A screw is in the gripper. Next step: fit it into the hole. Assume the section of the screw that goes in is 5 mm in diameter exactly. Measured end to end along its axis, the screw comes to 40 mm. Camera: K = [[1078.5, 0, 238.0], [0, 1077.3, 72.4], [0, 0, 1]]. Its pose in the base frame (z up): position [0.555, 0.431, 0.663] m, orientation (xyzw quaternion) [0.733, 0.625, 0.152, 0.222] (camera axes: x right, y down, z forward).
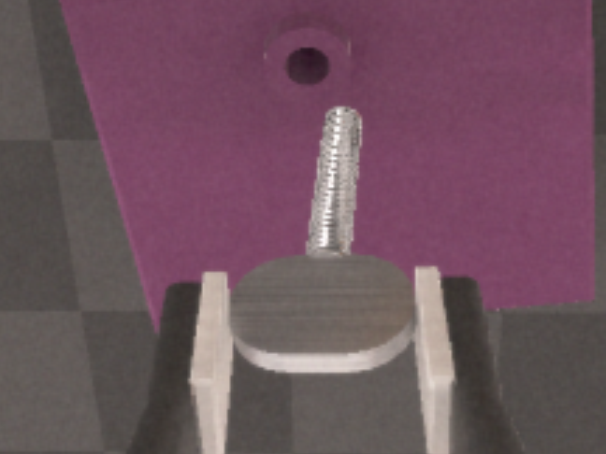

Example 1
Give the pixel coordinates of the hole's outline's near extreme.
(306, 47)

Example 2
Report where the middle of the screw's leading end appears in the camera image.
(343, 120)

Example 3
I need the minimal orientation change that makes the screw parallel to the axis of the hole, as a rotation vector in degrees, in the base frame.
[-6, -4, 0]

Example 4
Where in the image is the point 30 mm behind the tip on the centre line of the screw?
(323, 290)

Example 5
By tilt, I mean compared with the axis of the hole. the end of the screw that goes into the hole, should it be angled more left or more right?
left

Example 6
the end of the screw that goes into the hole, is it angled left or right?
right

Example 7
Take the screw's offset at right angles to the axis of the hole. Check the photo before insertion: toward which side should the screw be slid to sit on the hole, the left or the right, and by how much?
The left, 4.5 mm

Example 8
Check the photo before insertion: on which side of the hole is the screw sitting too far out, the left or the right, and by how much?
The right, 4.5 mm

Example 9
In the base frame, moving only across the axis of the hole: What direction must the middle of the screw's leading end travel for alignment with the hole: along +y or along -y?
-y

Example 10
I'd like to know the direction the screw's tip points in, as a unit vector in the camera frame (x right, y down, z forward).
[0.15, -0.58, 0.80]

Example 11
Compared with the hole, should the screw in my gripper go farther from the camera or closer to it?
It should go closer to the camera.

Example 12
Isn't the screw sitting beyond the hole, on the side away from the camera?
Yes

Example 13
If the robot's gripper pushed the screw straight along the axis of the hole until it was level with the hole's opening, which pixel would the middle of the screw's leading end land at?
(342, 100)

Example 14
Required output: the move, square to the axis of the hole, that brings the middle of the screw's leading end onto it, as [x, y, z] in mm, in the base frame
[-5.8, -3.9, 0.0]

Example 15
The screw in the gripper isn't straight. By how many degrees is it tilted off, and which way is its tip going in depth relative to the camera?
4.4°, tip toward the camera

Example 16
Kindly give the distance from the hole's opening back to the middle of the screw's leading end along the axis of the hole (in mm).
5.0 mm

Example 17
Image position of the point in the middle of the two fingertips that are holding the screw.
(321, 304)
